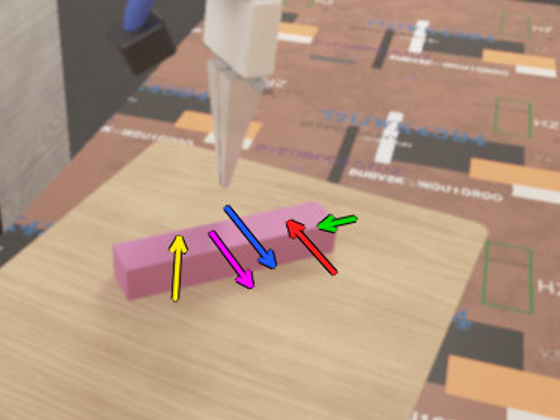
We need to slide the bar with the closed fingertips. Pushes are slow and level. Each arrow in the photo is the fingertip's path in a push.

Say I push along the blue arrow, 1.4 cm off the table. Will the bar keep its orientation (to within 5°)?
No
